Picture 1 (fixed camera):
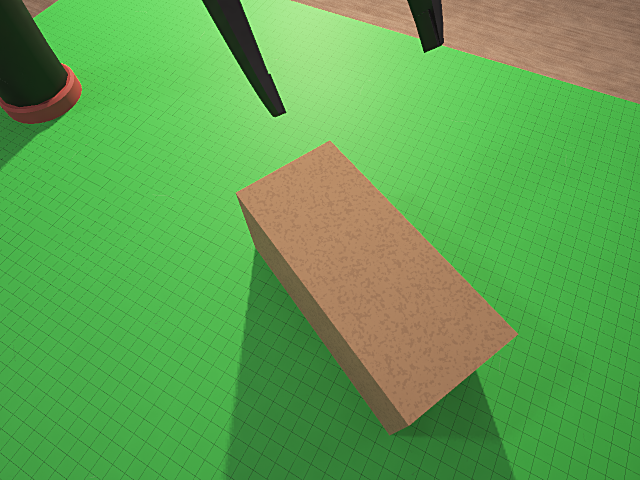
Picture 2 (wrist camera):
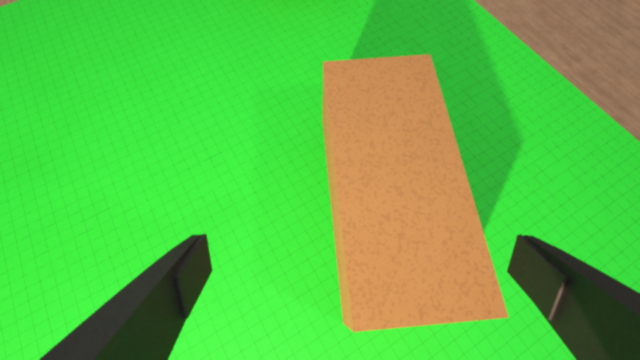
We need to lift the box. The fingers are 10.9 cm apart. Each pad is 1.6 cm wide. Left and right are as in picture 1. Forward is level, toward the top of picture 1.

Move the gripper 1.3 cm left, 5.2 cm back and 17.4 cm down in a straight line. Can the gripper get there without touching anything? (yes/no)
no
